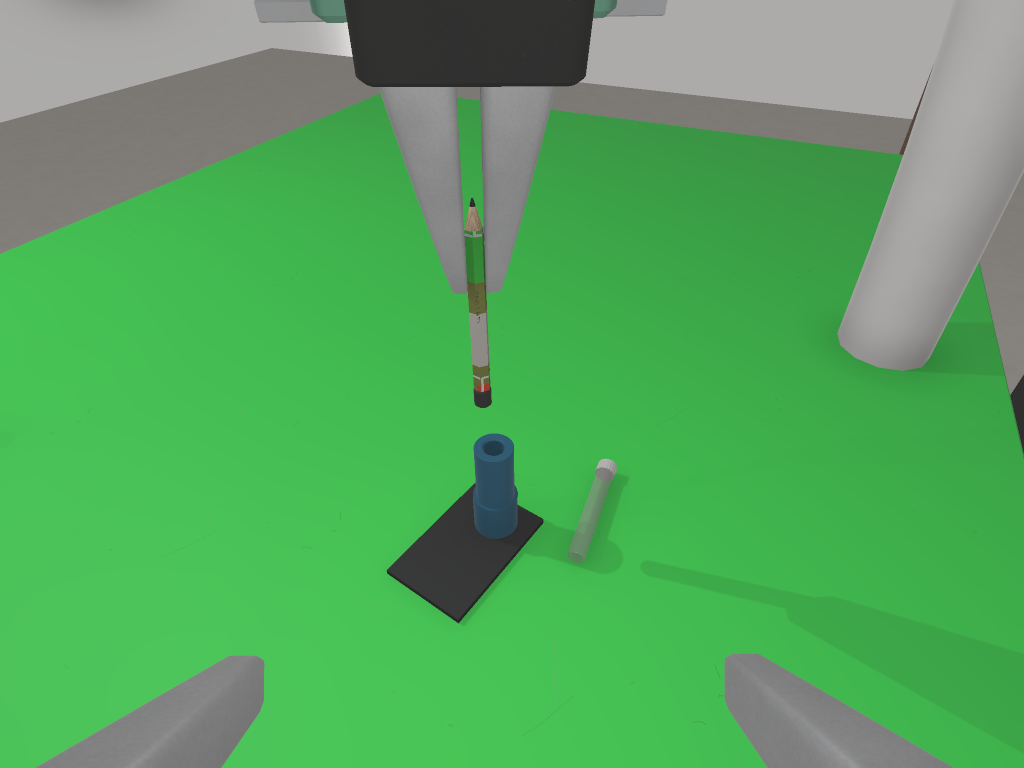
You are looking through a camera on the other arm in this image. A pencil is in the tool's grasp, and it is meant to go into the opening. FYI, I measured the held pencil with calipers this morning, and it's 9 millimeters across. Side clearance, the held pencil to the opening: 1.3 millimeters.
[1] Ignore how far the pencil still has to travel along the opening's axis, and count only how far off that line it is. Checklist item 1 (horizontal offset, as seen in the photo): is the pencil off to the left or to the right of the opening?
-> Left

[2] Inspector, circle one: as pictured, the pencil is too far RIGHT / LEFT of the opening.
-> Left

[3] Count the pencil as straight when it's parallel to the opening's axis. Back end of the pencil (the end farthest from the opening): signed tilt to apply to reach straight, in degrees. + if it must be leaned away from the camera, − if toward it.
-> -5°

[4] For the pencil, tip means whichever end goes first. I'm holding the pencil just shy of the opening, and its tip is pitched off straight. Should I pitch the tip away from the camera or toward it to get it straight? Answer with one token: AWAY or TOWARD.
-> AWAY

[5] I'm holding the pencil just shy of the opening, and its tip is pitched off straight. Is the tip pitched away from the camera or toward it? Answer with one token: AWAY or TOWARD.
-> TOWARD

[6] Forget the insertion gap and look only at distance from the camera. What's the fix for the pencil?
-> Move it toward the camera.
